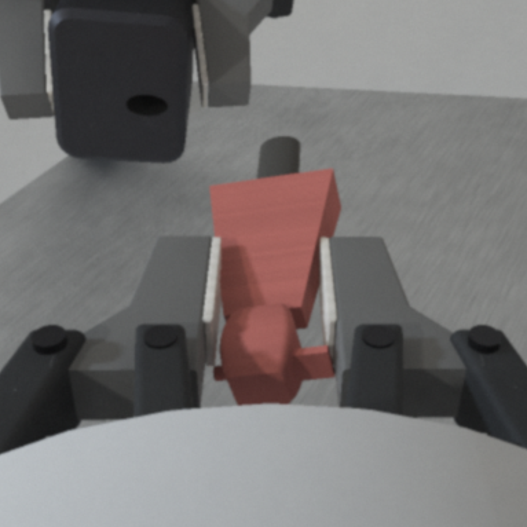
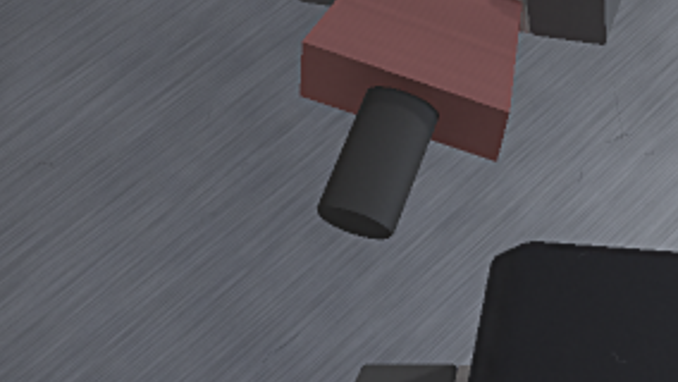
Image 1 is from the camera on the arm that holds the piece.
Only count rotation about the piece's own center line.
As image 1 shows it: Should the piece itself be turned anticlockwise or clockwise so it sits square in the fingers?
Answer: Clockwise
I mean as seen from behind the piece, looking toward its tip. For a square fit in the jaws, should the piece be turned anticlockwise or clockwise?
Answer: Clockwise
